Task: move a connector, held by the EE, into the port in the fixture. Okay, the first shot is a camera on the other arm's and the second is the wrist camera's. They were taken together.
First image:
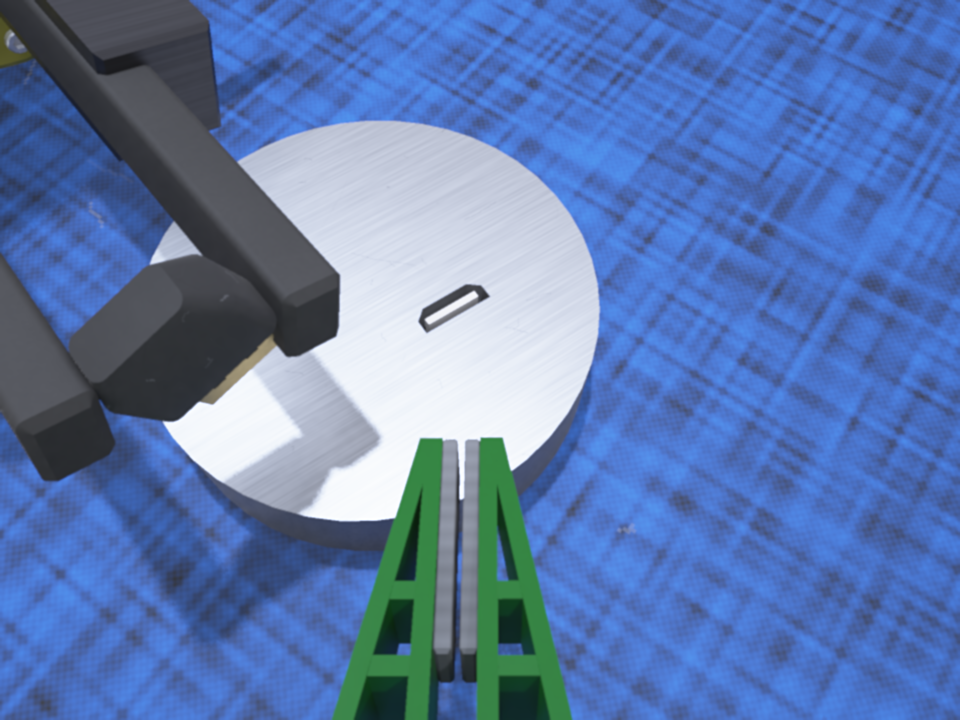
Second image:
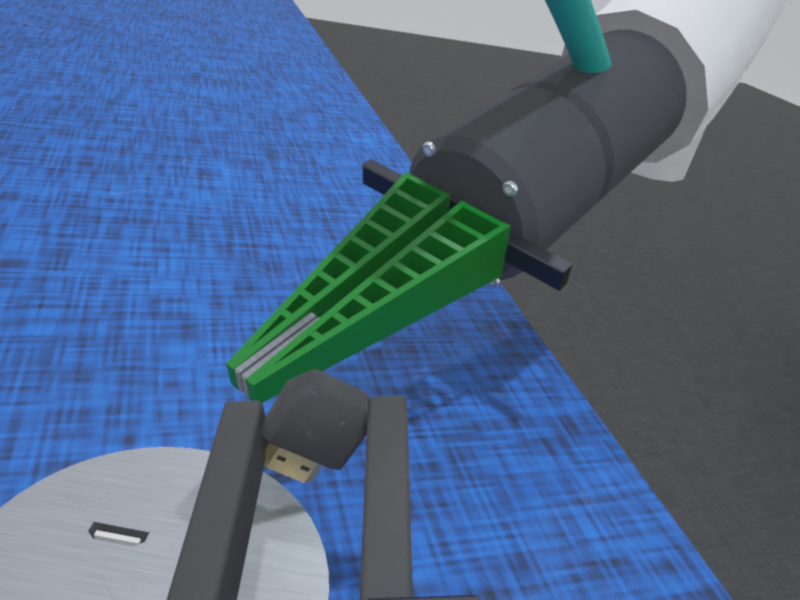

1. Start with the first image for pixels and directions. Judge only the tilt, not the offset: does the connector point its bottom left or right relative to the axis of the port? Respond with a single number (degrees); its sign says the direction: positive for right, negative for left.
17

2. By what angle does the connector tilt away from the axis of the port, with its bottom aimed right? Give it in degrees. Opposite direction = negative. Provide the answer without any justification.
17

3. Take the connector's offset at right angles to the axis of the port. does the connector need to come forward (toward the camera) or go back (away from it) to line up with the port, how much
back, 17.3 mm

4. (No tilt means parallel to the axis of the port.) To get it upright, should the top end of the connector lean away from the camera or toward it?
away

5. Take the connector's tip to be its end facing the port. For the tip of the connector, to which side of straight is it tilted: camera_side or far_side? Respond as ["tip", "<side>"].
["tip", "far_side"]

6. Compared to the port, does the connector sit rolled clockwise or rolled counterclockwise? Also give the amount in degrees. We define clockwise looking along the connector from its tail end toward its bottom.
5° counterclockwise

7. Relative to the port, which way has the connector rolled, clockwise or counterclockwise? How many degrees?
5° counterclockwise

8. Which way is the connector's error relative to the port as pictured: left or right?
Left

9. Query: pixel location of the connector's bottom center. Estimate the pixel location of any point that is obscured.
(240, 361)

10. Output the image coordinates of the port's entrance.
(451, 305)

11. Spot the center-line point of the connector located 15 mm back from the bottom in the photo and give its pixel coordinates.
(182, 342)

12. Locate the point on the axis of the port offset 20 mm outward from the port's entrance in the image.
(449, 245)

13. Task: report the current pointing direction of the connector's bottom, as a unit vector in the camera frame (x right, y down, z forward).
[0.21, 0.16, 0.96]

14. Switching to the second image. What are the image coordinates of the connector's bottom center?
(286, 469)

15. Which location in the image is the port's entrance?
(117, 534)

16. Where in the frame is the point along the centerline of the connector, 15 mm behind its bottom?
(315, 425)

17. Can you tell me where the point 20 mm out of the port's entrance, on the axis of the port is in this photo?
(114, 479)

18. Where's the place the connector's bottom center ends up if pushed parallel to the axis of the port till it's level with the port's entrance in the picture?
(275, 546)

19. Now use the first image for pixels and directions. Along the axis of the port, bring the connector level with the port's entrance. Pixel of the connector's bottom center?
(280, 433)
